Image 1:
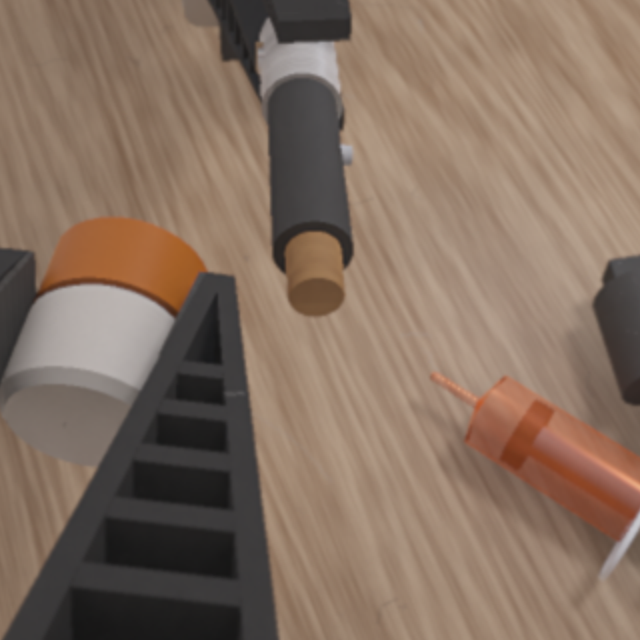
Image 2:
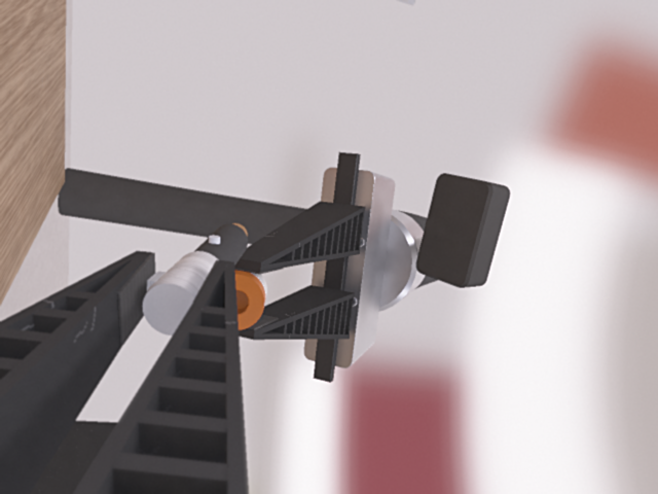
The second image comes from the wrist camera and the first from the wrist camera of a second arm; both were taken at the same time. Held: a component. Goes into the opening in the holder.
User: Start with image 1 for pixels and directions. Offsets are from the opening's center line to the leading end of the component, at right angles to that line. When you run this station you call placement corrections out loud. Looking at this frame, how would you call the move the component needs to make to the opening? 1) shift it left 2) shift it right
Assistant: 1

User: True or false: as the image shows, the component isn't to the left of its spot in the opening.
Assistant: True

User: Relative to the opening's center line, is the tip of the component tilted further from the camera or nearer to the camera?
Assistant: Nearer

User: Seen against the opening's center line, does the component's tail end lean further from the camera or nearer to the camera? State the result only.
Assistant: Further

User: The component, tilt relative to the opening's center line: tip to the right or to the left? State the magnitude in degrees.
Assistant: Right, 9 deg

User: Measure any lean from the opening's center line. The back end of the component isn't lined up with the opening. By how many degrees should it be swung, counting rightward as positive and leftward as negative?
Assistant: +9°
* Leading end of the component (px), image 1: [316, 297]
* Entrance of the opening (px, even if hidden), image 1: [133, 271]
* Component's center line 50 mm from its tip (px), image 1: [300, 88]
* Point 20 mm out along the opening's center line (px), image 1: [167, 167]
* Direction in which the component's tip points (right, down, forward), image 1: [0.10, 0.69, -0.72]
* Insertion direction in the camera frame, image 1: [-0.09, 0.75, -0.66]
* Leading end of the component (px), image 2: [236, 234]
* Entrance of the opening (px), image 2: [235, 302]
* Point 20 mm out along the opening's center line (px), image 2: [229, 316]
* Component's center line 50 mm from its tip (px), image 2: [193, 283]
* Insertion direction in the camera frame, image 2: [-0.07, -0.13, 0.99]
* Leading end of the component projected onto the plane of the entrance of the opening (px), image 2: [236, 234]
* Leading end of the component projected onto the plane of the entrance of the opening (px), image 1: [315, 302]
